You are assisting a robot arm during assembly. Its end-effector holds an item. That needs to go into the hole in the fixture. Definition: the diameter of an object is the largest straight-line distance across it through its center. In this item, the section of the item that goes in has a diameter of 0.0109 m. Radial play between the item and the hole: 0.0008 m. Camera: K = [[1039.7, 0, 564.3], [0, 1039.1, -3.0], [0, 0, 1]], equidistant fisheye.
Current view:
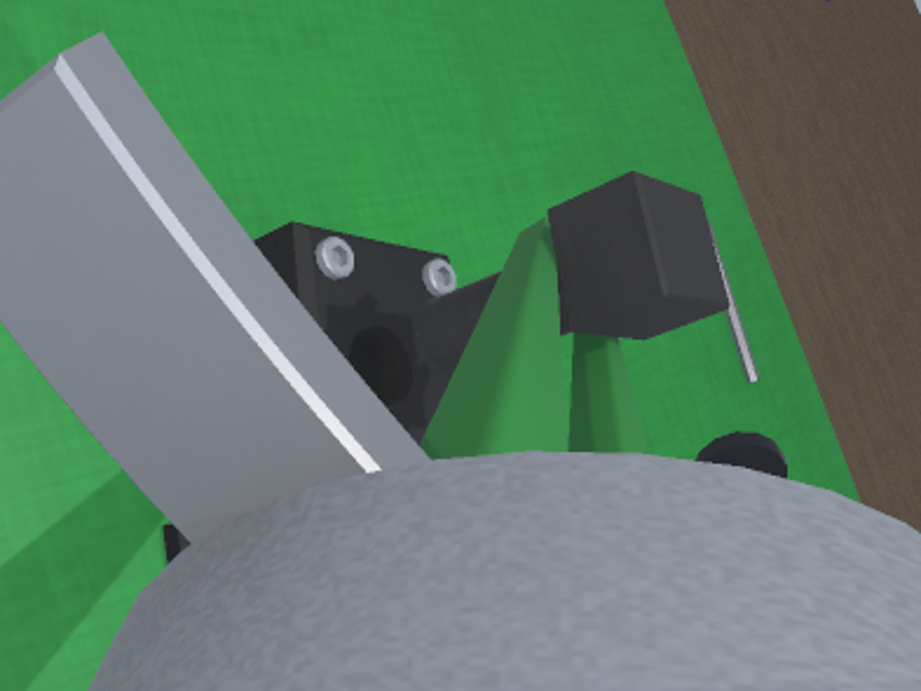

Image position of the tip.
[442, 336]
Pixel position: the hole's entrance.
[381, 365]
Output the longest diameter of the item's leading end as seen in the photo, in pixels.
68 px
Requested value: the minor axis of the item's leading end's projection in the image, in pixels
43 px
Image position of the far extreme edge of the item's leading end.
[462, 330]
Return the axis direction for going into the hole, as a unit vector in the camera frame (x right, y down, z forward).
[-0.78, 0.44, 0.45]
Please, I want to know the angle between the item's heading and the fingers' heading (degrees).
70°
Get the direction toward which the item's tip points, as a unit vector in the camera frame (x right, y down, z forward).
[-0.78, 0.45, 0.43]
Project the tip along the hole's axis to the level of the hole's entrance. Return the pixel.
[383, 357]
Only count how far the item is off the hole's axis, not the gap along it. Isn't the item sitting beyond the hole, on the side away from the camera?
Yes
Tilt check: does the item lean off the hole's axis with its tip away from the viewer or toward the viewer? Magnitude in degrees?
Toward, 1°
